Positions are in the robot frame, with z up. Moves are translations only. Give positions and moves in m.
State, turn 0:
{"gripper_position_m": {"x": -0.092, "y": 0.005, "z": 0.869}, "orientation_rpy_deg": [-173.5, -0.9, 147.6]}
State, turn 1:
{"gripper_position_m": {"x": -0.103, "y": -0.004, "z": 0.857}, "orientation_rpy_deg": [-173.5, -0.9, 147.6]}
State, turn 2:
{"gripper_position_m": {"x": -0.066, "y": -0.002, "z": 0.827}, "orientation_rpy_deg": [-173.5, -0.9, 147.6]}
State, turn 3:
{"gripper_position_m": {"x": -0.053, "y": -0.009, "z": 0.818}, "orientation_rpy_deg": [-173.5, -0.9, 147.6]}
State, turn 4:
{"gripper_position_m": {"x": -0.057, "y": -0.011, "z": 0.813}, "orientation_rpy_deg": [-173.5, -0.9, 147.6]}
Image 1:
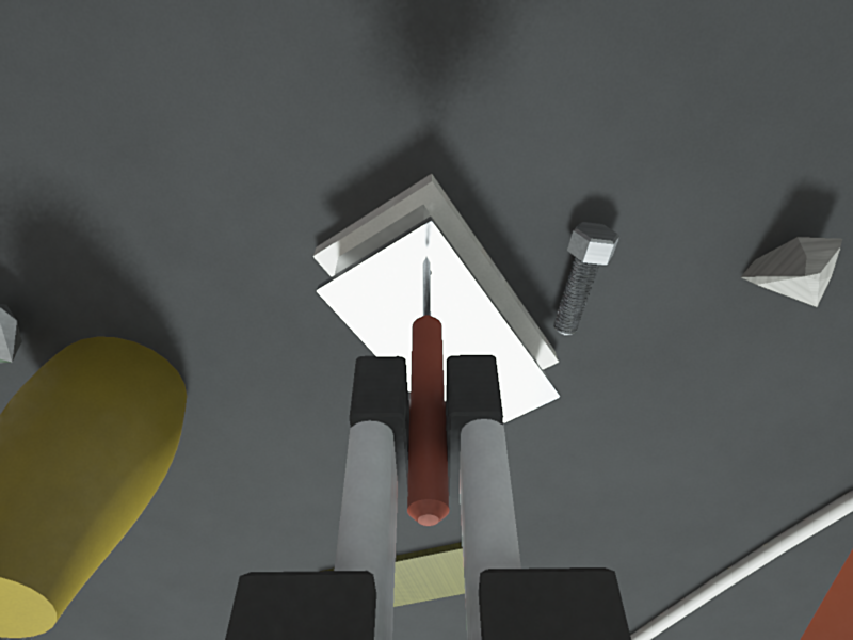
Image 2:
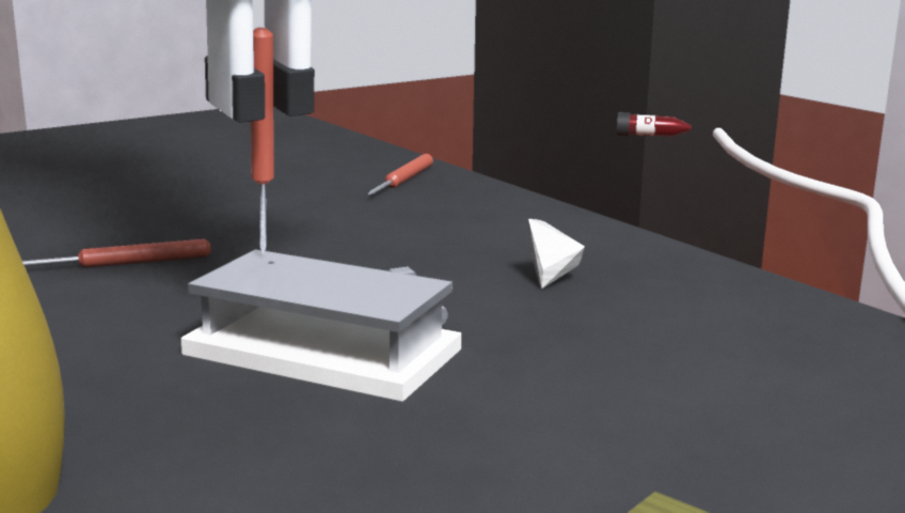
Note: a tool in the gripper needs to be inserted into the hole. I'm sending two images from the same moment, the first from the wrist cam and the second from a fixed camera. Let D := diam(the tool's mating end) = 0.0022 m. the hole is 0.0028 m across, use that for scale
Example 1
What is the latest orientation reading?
[-173.5, -0.9, 147.6]
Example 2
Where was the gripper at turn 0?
{"x": -0.092, "y": 0.005, "z": 0.869}
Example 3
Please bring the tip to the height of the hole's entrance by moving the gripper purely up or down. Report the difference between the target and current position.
{"x": 0.000, "y": 0.000, "z": -0.001}
